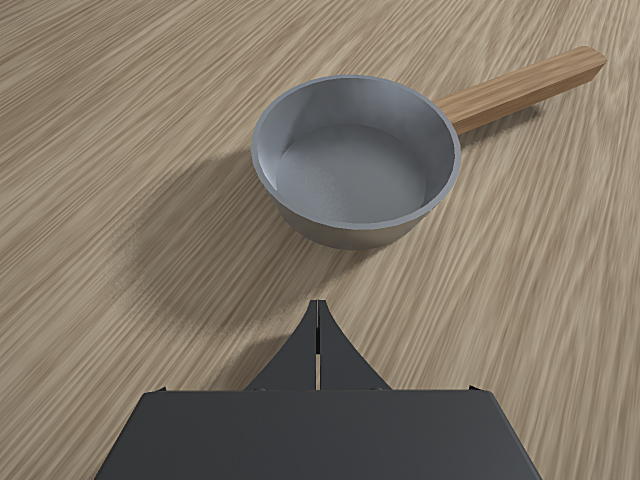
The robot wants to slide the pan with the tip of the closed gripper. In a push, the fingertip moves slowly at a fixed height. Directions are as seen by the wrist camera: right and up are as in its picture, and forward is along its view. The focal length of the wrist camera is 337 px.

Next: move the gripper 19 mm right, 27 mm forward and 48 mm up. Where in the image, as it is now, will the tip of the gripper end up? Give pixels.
[350, 219]

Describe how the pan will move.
It slides along with almost no turn.

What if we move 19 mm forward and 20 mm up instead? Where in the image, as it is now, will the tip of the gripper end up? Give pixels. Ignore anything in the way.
[318, 269]

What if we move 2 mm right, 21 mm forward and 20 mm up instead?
[322, 268]

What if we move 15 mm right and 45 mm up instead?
[347, 223]

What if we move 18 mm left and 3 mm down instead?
[282, 318]
